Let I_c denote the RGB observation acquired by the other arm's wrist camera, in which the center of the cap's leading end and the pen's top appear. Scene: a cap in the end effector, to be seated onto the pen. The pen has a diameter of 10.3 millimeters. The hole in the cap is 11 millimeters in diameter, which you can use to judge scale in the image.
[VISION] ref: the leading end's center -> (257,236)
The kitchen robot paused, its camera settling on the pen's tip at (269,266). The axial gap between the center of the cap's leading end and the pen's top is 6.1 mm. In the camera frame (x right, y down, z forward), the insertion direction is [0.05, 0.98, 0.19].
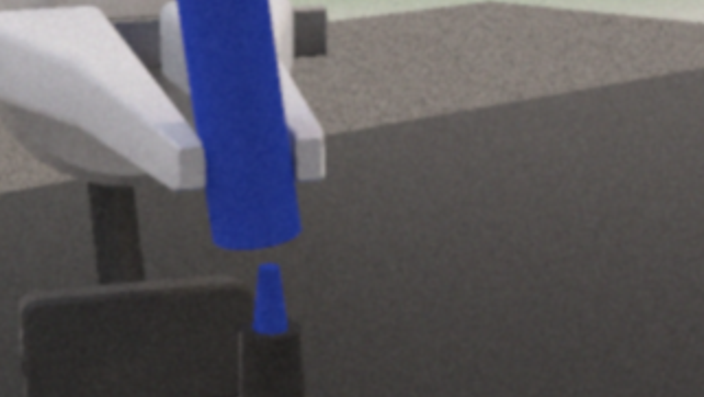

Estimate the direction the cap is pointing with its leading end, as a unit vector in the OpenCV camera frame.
[0.16, 0.97, 0.18]
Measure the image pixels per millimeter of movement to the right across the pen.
6.8
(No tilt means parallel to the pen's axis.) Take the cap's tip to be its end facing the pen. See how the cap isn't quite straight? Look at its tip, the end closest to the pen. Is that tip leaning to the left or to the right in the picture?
Right
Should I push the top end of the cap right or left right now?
Right
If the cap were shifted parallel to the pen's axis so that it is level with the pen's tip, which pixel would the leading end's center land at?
(258,275)
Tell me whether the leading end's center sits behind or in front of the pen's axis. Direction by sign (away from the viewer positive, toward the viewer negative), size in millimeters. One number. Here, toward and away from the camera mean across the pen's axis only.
-4.0
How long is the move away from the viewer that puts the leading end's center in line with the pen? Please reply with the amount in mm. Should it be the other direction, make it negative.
4.0
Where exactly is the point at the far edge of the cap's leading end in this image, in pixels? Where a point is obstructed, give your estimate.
(256,223)
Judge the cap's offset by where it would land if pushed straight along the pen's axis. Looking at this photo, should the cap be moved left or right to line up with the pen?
It should be moved right.
